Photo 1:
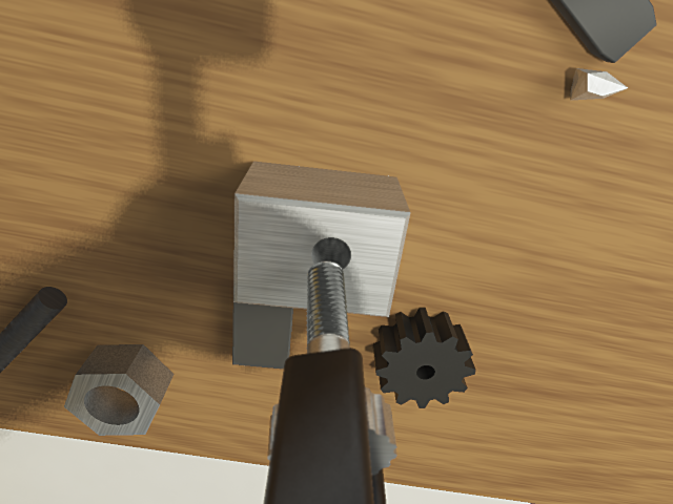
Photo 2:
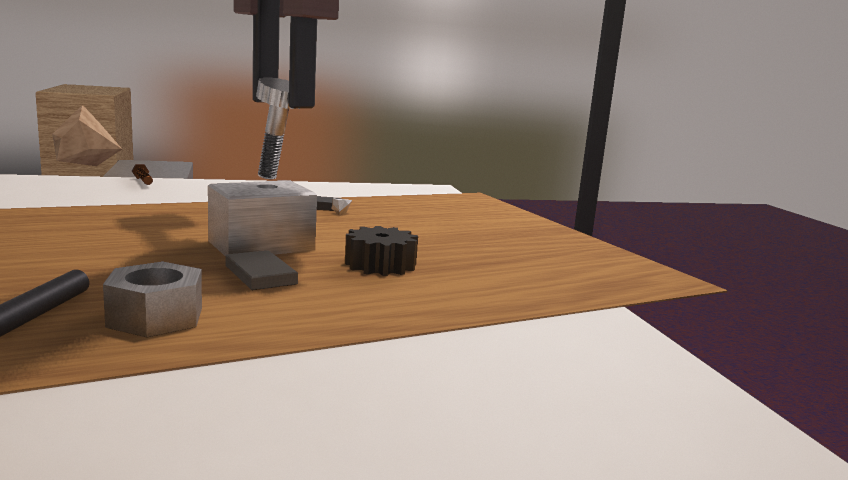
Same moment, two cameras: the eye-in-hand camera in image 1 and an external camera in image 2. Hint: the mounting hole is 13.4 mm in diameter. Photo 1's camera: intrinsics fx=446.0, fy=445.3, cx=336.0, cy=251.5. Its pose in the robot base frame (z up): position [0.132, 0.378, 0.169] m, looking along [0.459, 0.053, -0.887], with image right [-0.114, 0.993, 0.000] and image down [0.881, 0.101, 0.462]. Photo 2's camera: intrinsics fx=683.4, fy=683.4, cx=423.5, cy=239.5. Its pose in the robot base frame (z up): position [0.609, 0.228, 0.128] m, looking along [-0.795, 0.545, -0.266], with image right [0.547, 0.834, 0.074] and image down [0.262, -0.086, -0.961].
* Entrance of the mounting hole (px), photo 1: (331, 255)
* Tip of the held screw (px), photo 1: (325, 274)
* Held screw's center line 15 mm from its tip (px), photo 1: (326, 309)
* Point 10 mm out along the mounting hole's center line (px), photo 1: (331, 270)
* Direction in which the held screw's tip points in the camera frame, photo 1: [-0.05, -0.66, 0.75]
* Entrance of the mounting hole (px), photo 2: (267, 186)
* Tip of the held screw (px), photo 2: (266, 175)
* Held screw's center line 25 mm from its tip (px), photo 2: (273, 138)
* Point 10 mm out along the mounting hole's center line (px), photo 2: (267, 170)
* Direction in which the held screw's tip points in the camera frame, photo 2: [-0.26, 0.88, 0.40]
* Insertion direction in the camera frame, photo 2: [-0.07, 0.96, 0.27]
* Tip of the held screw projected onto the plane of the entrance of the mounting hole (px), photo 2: (266, 187)
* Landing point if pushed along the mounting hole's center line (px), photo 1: (325, 262)
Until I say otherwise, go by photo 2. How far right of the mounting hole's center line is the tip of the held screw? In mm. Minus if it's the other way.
-0.3
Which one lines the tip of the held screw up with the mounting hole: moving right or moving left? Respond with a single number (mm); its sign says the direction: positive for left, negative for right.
-0.3
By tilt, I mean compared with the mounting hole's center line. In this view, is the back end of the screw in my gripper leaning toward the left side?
No
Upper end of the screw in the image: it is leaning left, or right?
right
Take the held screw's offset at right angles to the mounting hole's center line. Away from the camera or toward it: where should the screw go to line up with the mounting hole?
Away from it
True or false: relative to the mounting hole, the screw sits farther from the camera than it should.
False
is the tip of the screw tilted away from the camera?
yes
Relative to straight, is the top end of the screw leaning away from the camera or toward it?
It leans 11 degrees toward the camera.
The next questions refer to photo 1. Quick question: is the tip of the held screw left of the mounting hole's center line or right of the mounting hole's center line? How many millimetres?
1.7 mm left
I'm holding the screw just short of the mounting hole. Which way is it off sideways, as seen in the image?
Left.
